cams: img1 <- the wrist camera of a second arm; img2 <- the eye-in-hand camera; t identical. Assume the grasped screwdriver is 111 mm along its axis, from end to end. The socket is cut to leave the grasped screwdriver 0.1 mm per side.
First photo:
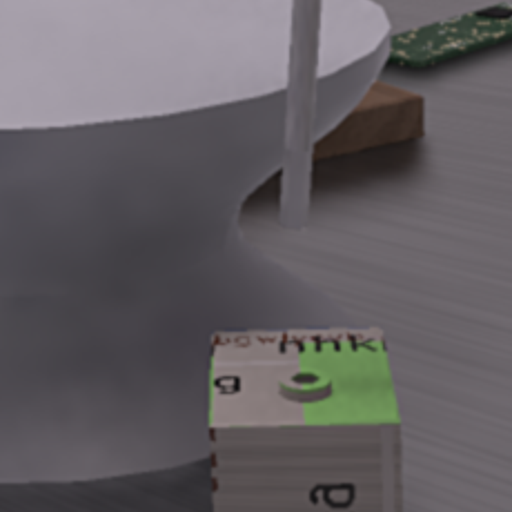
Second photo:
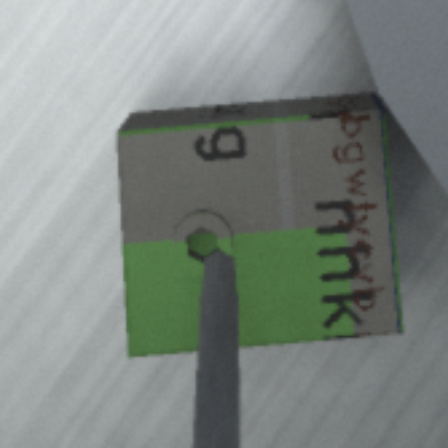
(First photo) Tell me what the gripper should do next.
Tilt the grasped screwdriver's rear end 5° to the left, pivoting on its tip. Turn it 3° anticlockwise, as seen from its rear end. Shift the grasped screwdriver 1 mm to the right and 2 mm toward the viewer. Then guide it straight in.

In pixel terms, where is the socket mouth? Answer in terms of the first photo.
(305, 378)

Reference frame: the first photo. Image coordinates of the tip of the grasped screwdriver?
(293, 226)

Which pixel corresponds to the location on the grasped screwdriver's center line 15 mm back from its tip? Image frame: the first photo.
(300, 107)

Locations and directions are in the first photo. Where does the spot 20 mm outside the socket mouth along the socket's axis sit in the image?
(299, 224)

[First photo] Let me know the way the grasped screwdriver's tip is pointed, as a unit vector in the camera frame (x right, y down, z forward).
[-0.03, 0.97, 0.23]

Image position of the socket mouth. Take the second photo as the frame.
(202, 244)

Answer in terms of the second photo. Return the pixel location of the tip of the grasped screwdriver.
(219, 267)

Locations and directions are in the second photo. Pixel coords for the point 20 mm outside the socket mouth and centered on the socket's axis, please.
(194, 280)

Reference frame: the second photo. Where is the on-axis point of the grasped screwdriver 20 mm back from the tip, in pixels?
(218, 333)

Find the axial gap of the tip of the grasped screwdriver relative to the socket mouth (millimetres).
19

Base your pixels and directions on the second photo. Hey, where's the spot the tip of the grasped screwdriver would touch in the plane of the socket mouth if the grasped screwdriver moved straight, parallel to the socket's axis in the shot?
(224, 235)

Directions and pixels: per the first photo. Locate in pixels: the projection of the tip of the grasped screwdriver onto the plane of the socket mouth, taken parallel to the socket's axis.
(298, 370)

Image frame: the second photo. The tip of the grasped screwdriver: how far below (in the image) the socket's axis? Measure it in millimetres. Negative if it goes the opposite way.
-1

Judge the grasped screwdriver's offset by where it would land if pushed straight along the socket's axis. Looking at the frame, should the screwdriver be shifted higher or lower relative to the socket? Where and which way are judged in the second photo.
Lower
